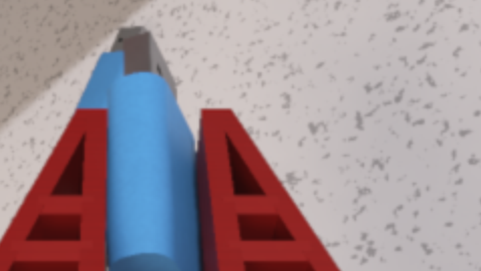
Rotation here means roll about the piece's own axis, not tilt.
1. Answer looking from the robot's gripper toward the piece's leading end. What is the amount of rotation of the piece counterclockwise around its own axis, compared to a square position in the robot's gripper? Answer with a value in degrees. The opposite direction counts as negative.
+22
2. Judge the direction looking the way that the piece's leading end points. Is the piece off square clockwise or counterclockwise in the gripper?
counterclockwise
